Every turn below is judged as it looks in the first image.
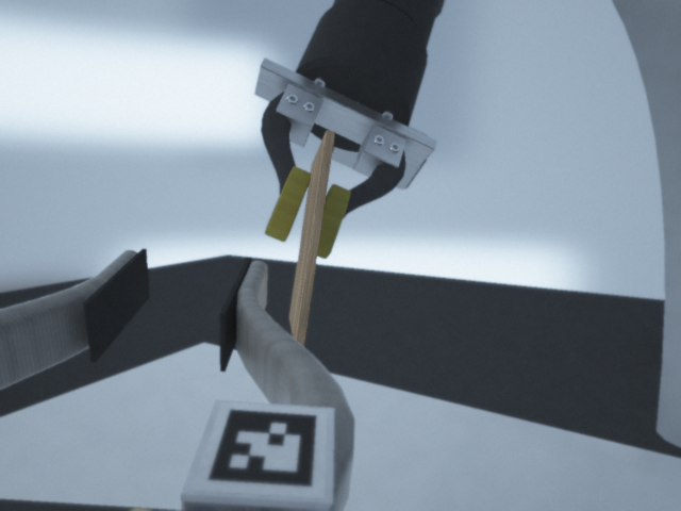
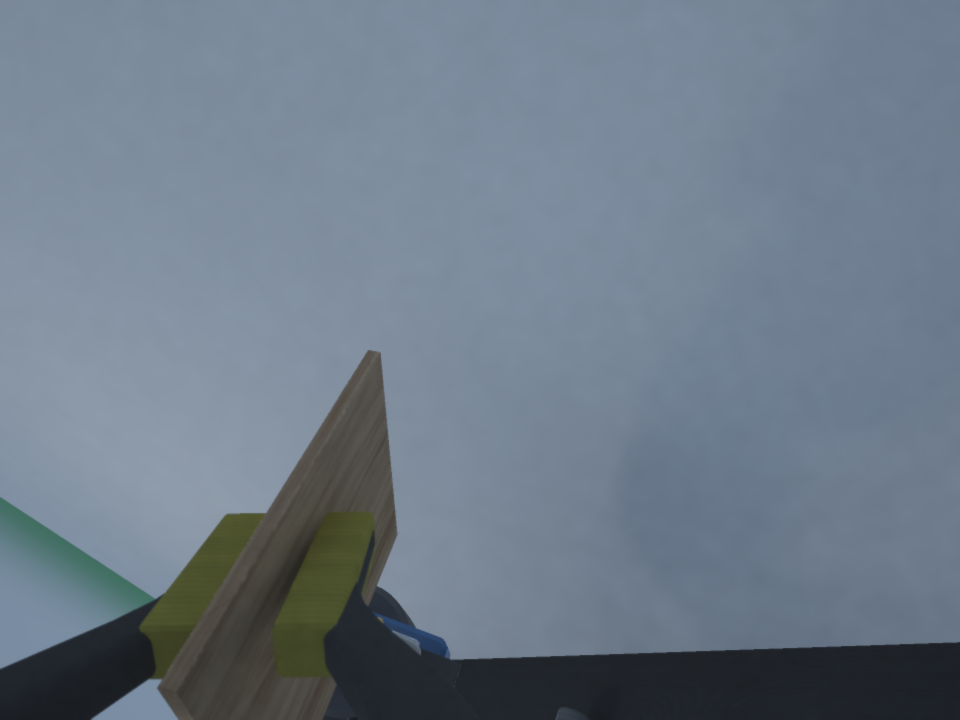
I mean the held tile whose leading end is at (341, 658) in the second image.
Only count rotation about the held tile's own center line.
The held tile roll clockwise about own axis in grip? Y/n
No
